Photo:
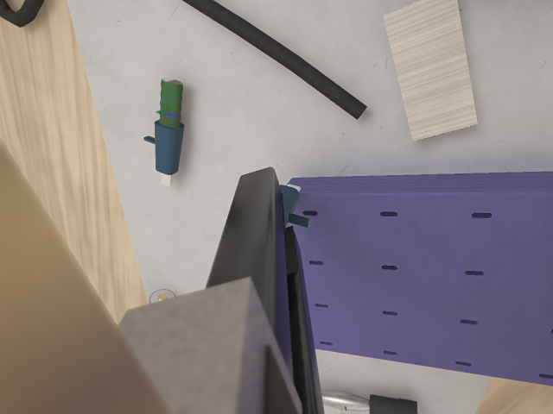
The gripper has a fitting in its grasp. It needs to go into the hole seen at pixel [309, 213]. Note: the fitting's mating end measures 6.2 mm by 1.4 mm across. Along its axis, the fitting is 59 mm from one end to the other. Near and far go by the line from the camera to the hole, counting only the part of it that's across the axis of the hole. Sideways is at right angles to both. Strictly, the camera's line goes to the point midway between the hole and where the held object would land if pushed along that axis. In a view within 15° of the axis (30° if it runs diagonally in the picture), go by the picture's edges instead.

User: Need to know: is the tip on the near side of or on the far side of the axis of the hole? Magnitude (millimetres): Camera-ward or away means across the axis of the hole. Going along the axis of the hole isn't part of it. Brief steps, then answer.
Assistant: Tip at (294,186), hole at (309,213)
Gap along the axis ≈ 1.0 mm
Pushed straight in, it lands at (295,185)
Its miss has a component of 16.9 px to the near side
Scale that way ≈ 1.88 px/mm
Offset = 16.9 / 1.88 = 9.0 mm
Answer: near side, 9.0 mm
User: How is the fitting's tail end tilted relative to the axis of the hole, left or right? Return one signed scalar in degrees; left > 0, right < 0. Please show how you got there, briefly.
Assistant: Tip at (294,186)
10 mm back along its center line: (286,196)
If it were straight, that would be at (288,196)
The difference has a component of 1.2 px left
At about 2.34 px/mm, that's 1.2 / 2.34 = 0.5 mm
Its tail end leans asin(0.5 / 10) = 3° that way, so its tip points right
Answer: 3
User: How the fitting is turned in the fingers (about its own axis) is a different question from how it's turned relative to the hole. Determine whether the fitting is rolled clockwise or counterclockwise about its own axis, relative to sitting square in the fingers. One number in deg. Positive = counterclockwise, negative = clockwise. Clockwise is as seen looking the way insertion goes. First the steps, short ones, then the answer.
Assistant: Across its tip, its midline runs from (288,185) to (301,188)
Square in the fingers, that would run from (288,187) to (300,185)
So it's rolled about 24° clockwise
Answer: -24
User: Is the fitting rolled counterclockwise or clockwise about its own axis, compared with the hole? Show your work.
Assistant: Across its tip, its midline runs from (288,185) to (301,188)
Matched to the hole, that would run from (288,186) to (301,186)
So it's rolled about 15° clockwise
Answer: clockwise
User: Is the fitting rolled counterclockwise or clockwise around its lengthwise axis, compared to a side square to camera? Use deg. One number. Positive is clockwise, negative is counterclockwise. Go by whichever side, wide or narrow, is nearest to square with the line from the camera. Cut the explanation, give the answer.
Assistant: -27
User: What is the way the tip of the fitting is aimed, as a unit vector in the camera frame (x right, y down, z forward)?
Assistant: [0.37, -0.46, 0.81]
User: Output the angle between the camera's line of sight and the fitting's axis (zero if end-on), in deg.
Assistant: 31 degrees
